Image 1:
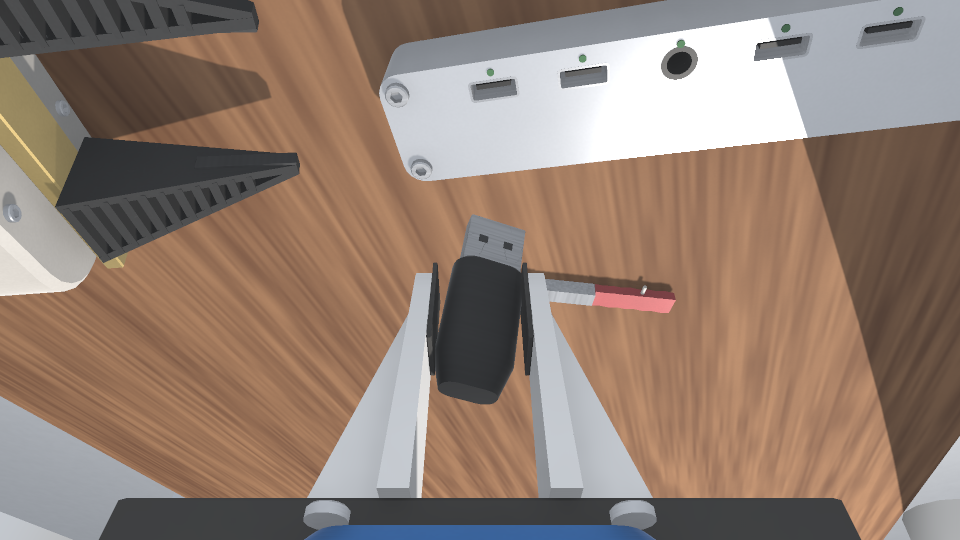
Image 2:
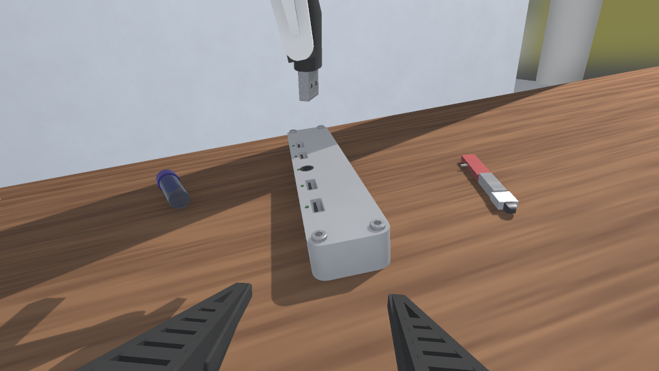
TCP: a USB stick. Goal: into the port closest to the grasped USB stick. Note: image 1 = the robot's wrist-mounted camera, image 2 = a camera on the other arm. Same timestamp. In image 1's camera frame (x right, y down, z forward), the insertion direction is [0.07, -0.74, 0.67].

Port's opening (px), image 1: (493, 89)
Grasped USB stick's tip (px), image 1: (496, 227)
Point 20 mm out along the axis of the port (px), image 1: (489, 130)
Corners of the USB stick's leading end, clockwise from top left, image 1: (472, 213), (525, 229), (518, 242), (466, 225)
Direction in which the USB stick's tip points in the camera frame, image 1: [0.14, -0.80, 0.58]
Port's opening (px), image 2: (317, 205)
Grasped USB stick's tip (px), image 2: (309, 97)
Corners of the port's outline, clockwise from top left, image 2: (311, 200), (320, 198), (324, 210), (314, 212)
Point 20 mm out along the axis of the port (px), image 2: (312, 169)
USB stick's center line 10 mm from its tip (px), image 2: (308, 73)
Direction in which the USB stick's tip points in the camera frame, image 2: [0.00, 0.85, 0.52]
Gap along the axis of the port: 52.5 mm
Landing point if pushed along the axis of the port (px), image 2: (323, 201)
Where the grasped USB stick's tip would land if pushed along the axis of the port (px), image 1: (504, 99)
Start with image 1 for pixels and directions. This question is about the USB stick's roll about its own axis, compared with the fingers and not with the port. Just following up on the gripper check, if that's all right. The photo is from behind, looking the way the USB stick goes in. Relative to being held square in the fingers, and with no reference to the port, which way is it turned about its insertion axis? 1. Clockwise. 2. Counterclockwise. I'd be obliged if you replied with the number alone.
1
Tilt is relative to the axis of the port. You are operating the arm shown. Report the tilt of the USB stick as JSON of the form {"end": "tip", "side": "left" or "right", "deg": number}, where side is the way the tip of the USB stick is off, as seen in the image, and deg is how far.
{"end": "tip", "side": "right", "deg": 4.3}
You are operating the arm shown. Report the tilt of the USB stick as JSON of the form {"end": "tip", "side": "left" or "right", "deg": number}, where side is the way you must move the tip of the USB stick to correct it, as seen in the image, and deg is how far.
{"end": "tip", "side": "left", "deg": 4.3}
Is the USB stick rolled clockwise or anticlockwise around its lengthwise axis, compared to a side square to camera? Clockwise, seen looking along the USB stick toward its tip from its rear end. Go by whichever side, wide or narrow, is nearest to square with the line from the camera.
Clockwise
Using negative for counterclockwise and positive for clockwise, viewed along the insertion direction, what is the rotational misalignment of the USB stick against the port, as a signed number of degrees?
+28.3°
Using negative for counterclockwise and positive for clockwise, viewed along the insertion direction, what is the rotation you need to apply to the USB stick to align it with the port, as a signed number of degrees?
-28.3°
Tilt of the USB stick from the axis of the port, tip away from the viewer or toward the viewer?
Toward
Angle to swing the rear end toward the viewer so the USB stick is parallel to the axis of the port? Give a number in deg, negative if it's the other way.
6.5
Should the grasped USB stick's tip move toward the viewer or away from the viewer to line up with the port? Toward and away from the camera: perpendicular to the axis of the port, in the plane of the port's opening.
Toward
